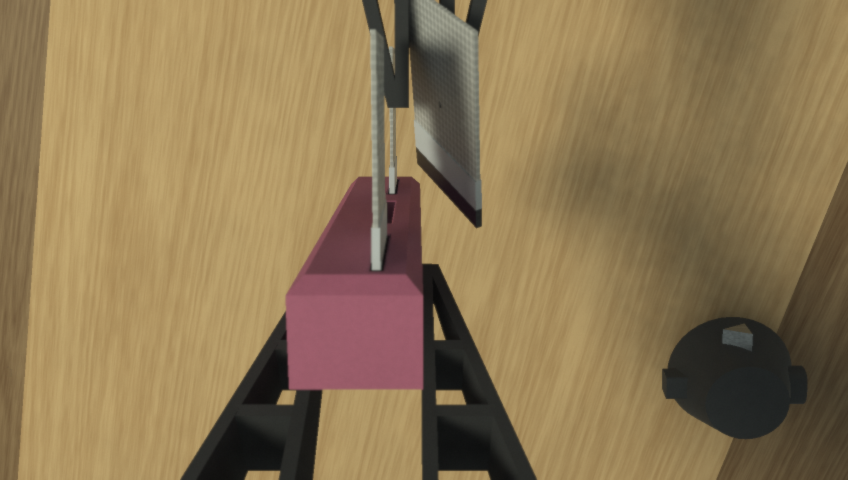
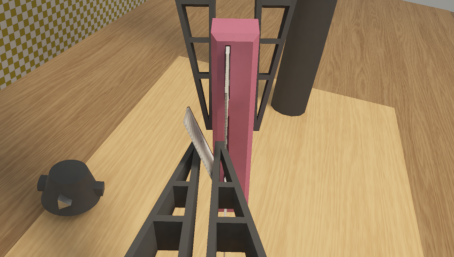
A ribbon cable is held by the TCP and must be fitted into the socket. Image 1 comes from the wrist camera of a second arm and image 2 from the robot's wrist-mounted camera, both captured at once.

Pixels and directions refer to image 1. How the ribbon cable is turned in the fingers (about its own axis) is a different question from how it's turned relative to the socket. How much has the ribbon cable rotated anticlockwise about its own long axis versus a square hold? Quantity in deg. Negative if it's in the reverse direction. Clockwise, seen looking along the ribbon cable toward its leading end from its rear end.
26
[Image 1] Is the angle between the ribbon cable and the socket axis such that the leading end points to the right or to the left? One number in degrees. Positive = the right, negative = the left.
4
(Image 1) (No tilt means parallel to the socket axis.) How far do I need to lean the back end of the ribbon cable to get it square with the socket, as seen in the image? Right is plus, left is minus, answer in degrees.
4°
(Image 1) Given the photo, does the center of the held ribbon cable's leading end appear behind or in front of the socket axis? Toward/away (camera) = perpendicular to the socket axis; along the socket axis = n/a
In front
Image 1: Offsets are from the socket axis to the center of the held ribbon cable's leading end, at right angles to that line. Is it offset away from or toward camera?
Toward
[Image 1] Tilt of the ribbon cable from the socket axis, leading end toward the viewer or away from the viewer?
Away
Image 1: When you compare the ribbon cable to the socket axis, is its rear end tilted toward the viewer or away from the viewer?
Toward
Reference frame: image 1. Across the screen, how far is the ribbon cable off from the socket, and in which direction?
11.6 mm to the right
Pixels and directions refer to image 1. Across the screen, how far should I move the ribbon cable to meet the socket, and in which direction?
11.6 mm to the left
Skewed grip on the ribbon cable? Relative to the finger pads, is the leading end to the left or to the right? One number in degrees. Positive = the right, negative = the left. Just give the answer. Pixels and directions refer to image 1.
4
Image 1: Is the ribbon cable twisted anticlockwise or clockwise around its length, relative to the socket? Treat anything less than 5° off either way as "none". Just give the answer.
Anticlockwise
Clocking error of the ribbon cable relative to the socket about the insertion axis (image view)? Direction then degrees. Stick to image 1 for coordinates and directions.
CCW 25 deg
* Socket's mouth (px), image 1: (388, 211)
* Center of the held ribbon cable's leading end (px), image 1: (447, 193)
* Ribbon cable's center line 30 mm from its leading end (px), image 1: (440, 43)
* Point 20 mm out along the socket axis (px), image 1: (387, 109)
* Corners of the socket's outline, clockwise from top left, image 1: (385, 200), (395, 200), (391, 223), (380, 223)
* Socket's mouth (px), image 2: (226, 138)
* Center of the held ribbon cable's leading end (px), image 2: (200, 131)
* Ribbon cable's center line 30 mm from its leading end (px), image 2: (199, 148)
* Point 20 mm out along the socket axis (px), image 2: (225, 168)
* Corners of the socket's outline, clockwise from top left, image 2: (224, 116), (229, 116), (228, 158), (224, 158)
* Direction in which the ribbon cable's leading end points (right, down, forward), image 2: [-0.05, -0.21, 0.98]
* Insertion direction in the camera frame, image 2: [0.03, -0.63, 0.78]
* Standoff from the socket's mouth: 4.9 mm
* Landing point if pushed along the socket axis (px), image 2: (200, 124)
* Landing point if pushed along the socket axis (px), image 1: (447, 218)
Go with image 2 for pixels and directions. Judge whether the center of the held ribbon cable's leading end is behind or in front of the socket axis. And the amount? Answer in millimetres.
In front, 7.1 mm
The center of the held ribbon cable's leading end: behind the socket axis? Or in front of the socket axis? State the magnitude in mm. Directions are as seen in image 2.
In front, 7.1 mm
